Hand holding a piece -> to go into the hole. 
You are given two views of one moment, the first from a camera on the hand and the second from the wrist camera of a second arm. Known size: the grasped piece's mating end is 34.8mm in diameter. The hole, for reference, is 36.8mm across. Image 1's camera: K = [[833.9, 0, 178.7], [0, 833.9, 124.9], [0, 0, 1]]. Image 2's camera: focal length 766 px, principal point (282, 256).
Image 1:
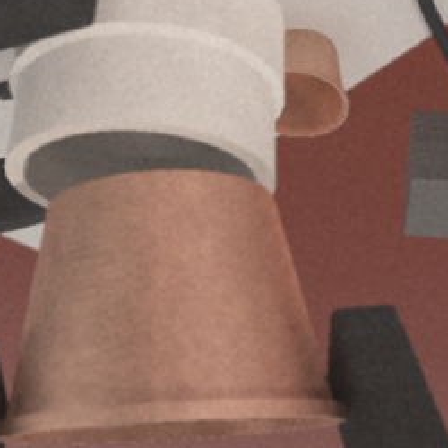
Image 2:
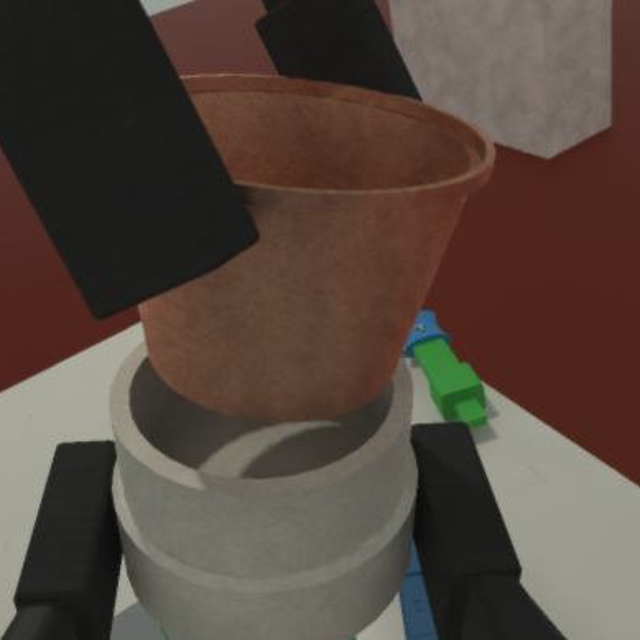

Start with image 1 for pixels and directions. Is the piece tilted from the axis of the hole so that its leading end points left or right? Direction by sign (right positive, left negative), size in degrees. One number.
-6
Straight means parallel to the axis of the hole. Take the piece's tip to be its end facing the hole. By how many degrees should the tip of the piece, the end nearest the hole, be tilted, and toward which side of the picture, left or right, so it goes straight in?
6° to the right
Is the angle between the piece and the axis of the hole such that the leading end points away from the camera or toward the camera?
Toward
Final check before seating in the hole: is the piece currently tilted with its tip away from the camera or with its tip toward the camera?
It is tilted with its tip 4° toward the camera.
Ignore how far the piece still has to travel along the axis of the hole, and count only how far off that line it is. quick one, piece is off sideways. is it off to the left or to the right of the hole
to the right
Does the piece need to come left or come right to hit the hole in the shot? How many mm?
Left, 3.5 mm
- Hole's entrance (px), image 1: (140, 183)
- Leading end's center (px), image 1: (160, 208)
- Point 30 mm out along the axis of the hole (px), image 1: (124, 379)
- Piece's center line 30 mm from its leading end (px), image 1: (170, 412)
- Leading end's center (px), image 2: (272, 344)
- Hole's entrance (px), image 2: (261, 381)
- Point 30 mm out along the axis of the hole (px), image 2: (252, 185)
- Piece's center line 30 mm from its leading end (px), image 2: (292, 140)
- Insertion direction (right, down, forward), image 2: [0.02, 0.87, 0.49]
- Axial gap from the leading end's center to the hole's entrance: 4.1 mm
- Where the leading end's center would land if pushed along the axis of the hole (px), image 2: (273, 368)
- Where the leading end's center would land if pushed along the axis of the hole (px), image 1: (162, 184)
